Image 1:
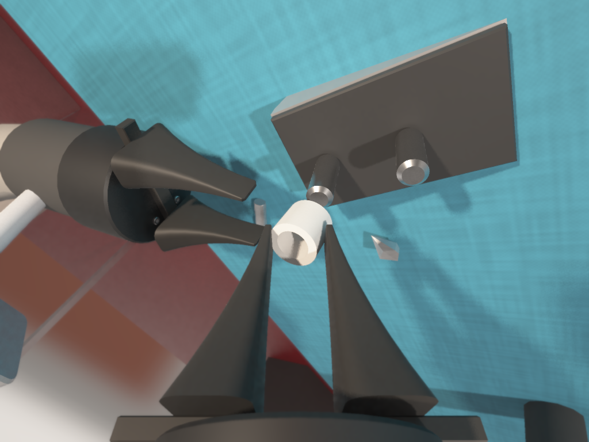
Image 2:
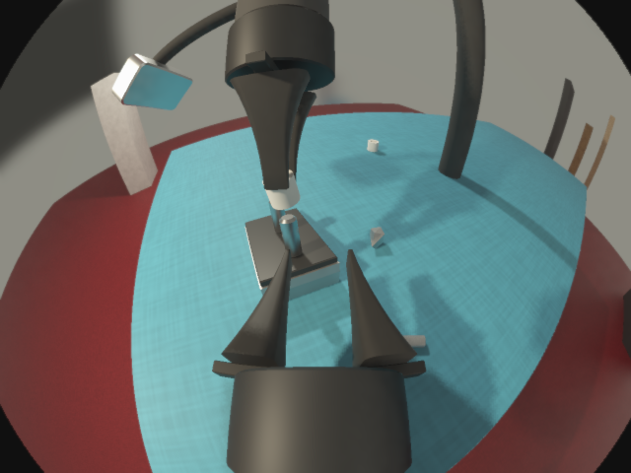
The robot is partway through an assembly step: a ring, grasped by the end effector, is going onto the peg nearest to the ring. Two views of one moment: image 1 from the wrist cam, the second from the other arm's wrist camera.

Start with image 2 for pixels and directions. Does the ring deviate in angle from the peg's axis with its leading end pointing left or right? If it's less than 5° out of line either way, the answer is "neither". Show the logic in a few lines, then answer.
Leading end at (285, 200)
10 mm back along its center line: (281, 188)
If it were straight, that would be at (283, 187)
The difference has a component of 2.1 px left
At about 1.5 px/mm, that's 2.1 / 1.5 = 1.4 mm
Its back end leans asin(1.4 / 10) = 8° that way, so its leading end points right
Answer: Right
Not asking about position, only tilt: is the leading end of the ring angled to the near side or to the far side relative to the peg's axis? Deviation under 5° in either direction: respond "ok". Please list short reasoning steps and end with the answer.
If it were straight, the ring would be seen about 69° from end-on
It's seen about 58° from end-on
Its back end leans 69 - 58 = 11° to the near side, so its leading end points to the far side
Answer: Far side
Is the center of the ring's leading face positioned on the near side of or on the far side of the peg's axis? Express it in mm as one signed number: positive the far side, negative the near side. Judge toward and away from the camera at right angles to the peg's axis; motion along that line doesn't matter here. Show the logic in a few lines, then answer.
Image 2: leading end at (285, 200), peg at (287, 217)
Image 1: leading end at (310, 220), peg at (318, 199)
Let g be the gap along the axis, d the offset away from image 2's camera, and s the offset to the right in image 2
s ≈ 1.1 mm
In image 2 it looks 11.3 mm out along the axis: 0.9 g + 0.43 d = 11.3
In image 1 it looks -1.3 mm across the axis (right is positive): 0.91 d + 0.41 s = -1.3
Solving: g = 13.5 mm, d = -1.9 mm
Answer: -1.9
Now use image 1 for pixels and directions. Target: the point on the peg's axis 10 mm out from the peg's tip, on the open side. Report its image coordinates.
(315, 213)
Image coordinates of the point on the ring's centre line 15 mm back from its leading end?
(296, 239)
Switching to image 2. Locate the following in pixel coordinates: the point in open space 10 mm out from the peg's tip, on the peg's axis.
(284, 204)
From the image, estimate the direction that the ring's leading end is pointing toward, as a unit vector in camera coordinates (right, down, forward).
[0.19, 0.67, 0.72]
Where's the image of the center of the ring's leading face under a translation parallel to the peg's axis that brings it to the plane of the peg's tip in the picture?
(289, 217)
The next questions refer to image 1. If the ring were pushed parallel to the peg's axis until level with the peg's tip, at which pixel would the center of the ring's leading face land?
(315, 201)
